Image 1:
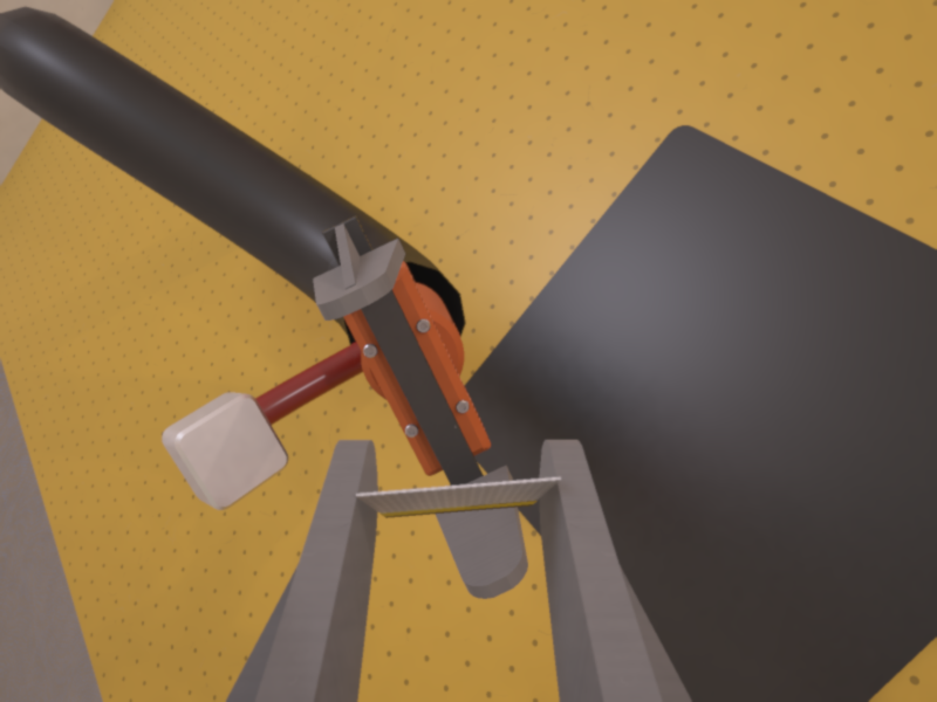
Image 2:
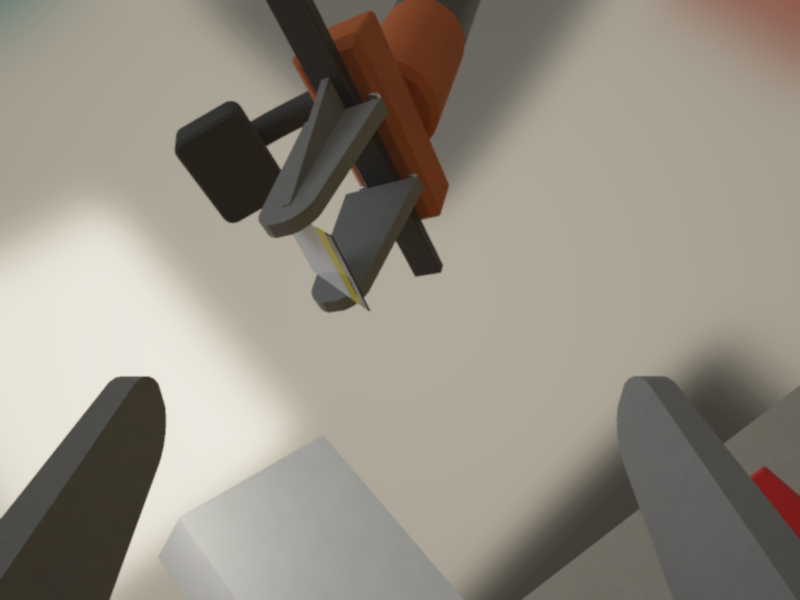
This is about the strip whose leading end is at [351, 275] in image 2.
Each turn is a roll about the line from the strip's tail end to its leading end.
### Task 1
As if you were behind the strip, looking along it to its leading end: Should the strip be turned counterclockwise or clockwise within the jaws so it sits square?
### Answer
clockwise
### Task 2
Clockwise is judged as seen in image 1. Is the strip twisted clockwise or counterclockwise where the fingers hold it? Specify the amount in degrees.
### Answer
counterclockwise, 5°
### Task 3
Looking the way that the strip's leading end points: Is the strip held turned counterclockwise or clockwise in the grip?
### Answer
counterclockwise
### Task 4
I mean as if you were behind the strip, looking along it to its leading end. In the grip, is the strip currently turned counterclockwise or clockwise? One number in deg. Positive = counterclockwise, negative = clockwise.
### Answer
+5
